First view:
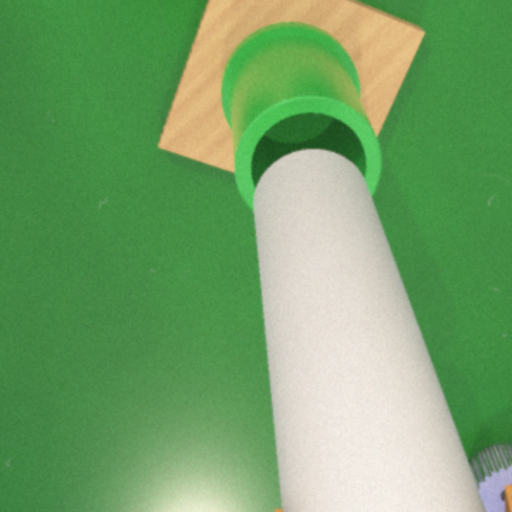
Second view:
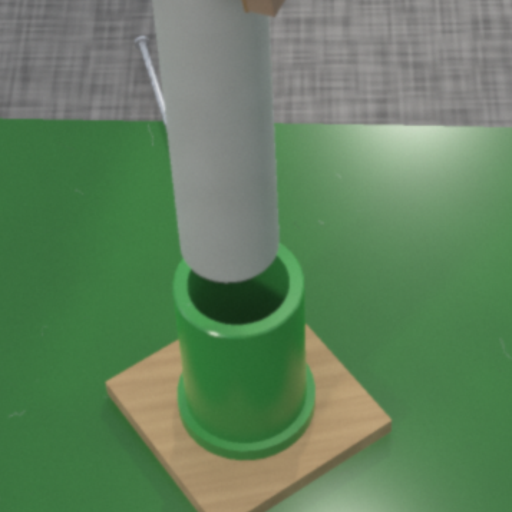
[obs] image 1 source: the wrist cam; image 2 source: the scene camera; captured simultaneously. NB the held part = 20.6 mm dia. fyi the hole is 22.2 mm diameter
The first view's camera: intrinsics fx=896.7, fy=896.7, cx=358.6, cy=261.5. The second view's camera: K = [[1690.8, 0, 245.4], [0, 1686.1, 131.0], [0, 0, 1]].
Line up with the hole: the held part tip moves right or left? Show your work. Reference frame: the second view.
Tip at x=230, y=248, hole at x=238, y=283
Gap along the axis ≈ 12.2 mm
Pushed straight in, it lands at x=232, y=283
Its miss has a component of 5.4 px left
Scale that way ≈ 4.67 px/mm
Offset = 5.4 / 4.67 = 1.2 mm
Final answer: Right
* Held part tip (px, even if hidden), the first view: x=310, y=198
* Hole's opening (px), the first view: x=309, y=167
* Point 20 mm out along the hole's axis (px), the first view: x=320, y=213
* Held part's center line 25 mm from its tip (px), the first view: x=326, y=267
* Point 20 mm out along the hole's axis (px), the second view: x=234, y=224
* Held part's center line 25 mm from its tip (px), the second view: x=224, y=170
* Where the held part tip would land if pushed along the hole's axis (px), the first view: x=304, y=171
